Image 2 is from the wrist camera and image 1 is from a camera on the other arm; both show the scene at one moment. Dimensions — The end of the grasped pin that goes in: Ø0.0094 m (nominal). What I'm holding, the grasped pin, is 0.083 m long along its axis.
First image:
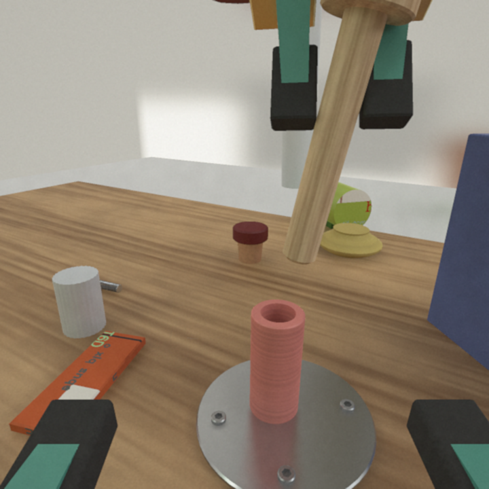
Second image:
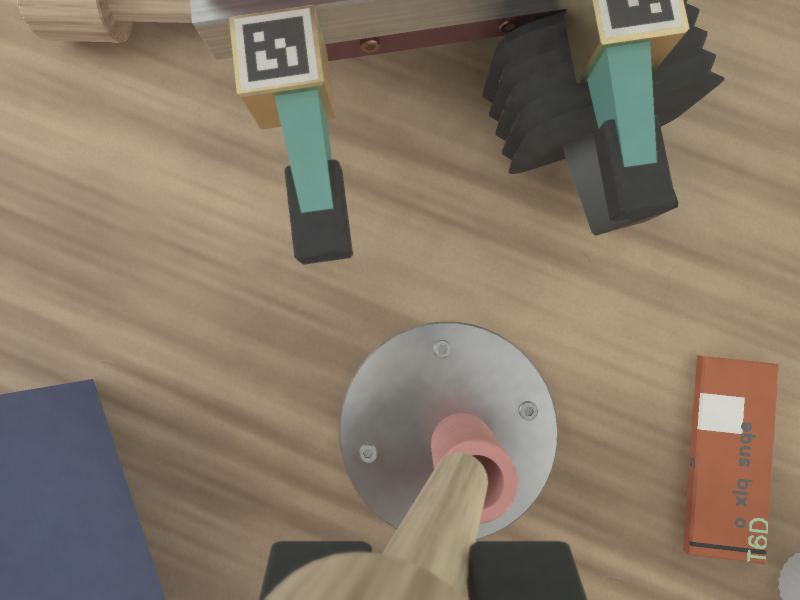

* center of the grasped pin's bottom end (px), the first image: (298, 258)
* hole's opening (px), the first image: (278, 312)
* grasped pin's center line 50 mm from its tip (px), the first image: (351, 64)
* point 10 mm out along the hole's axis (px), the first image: (279, 285)
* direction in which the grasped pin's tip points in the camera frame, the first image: [-0.19, 0.91, 0.38]
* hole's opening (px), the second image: (476, 482)
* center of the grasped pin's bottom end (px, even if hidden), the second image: (461, 478)
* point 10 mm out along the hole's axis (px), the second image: (482, 496)
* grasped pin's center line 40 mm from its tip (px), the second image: (421, 576)
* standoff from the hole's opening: 0.022 m
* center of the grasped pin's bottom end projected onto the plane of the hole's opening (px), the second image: (452, 450)
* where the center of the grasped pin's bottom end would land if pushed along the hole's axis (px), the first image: (293, 325)
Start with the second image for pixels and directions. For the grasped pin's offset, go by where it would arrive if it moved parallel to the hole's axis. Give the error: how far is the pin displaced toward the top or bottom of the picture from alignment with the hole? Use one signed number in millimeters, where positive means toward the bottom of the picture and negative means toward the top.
-7 mm
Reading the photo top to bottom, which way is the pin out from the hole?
Toward the top
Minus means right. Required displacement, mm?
-5 mm
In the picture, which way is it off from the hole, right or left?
left
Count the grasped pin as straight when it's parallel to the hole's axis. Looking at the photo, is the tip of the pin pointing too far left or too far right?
It's pointing too far right.
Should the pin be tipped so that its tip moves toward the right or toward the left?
Its tip should move toward the left.
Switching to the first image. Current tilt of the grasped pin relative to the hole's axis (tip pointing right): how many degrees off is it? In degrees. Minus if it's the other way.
-11
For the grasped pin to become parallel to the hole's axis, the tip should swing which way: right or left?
right
